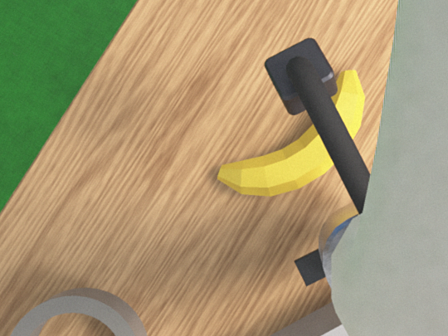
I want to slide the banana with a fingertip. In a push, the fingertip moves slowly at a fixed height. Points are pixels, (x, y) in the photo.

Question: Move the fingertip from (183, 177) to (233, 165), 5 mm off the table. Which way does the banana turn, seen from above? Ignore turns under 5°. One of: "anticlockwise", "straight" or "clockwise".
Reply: straight
